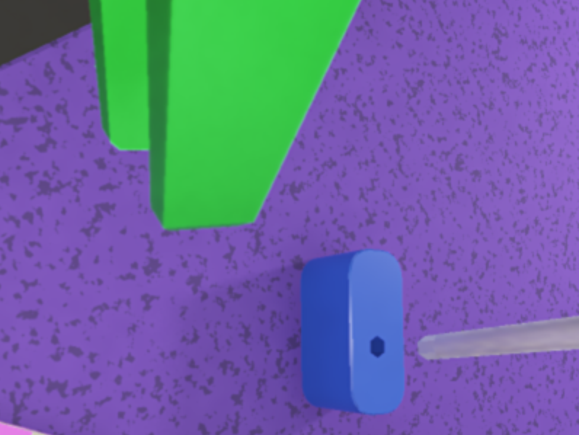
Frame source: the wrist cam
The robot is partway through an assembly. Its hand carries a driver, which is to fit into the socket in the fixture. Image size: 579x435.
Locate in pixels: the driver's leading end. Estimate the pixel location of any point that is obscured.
x=425, y=347
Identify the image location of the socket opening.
x=377, y=346
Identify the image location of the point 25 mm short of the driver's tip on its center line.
x=474, y=343
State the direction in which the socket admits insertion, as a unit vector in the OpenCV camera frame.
[-0.51, 0.07, 0.86]
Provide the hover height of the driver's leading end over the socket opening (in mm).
29
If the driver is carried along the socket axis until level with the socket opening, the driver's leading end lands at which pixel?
x=370, y=347
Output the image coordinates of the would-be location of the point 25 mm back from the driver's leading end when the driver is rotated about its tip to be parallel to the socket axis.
x=485, y=348
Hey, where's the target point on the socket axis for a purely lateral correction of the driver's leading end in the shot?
x=433, y=347
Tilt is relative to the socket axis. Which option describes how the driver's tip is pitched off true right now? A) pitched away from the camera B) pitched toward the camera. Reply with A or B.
A
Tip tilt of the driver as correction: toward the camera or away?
As correction, the tip should be tilted 11° toward the camera.
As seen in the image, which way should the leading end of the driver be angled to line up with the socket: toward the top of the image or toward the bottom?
top
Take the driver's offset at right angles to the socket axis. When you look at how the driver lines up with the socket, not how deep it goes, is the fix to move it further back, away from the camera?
Yes
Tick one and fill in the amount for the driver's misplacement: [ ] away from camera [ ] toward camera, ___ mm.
Toward camera, 4 mm
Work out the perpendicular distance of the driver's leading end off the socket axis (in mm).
4
